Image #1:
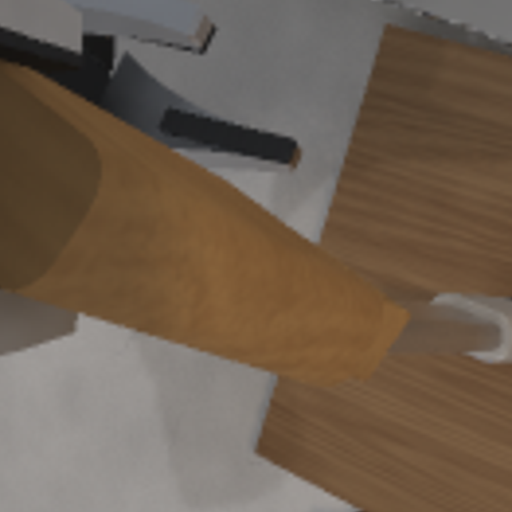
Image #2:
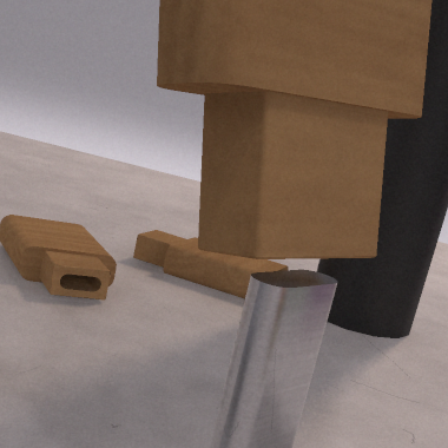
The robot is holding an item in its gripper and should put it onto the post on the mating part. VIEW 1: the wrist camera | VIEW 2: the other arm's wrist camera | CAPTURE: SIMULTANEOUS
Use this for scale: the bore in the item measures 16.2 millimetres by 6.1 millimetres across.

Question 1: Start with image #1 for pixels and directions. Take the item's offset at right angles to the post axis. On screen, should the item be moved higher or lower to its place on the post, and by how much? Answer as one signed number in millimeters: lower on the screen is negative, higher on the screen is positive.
-2.2 mm

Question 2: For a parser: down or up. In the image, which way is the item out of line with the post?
up

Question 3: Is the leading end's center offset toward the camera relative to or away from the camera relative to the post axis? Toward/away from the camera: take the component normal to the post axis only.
Toward

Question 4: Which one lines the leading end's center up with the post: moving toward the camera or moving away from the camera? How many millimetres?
Away, 2.4 mm

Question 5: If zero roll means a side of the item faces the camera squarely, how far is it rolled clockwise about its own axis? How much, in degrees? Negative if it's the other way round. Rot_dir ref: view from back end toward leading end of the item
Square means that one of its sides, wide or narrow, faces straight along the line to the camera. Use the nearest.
11

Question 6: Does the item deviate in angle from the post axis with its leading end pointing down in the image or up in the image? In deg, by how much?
Down, 12°

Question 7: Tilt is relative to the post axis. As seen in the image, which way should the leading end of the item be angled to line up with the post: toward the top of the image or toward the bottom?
top

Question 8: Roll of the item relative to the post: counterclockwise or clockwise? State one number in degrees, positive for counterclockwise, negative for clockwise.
-12

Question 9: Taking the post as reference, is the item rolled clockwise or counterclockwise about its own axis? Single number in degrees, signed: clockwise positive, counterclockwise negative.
12

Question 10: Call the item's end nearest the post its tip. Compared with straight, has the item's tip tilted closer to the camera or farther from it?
Farther from the camera.

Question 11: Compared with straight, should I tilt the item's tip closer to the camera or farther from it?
Closer to the camera.
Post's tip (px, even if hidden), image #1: [333, 324]
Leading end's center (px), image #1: [338, 310]
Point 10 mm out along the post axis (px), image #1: [293, 323]
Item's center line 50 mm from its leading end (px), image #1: [103, 202]
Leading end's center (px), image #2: [289, 254]
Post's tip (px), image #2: [296, 278]
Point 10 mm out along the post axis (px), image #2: [315, 203]
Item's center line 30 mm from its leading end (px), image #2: [304, 16]
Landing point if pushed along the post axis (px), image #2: [285, 270]
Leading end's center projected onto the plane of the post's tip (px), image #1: [347, 310]

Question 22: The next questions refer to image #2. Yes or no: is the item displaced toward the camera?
No

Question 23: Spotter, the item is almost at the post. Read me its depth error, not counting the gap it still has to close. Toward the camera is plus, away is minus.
-2.8 mm
